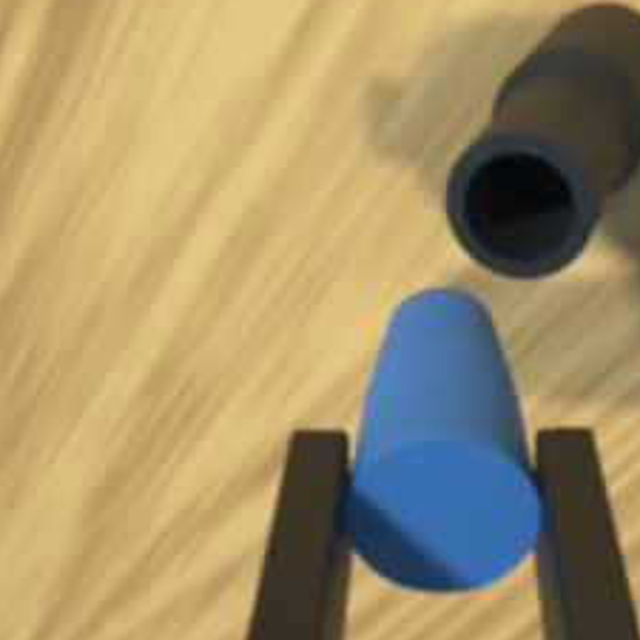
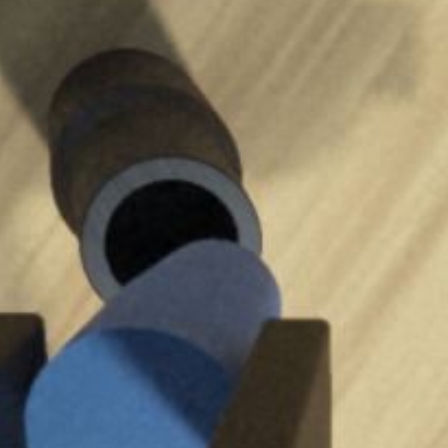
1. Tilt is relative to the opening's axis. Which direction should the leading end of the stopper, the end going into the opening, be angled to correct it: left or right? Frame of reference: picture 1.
right

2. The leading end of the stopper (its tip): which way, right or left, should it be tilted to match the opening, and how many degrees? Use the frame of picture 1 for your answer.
Right, 17°

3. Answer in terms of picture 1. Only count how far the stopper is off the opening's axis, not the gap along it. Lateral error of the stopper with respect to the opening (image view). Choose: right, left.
Left

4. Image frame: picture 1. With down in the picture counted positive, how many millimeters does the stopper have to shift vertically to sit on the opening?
-3.5 mm

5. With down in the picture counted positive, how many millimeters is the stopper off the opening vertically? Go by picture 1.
3.5 mm

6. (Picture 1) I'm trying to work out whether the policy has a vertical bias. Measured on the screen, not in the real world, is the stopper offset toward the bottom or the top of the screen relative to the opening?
Bottom
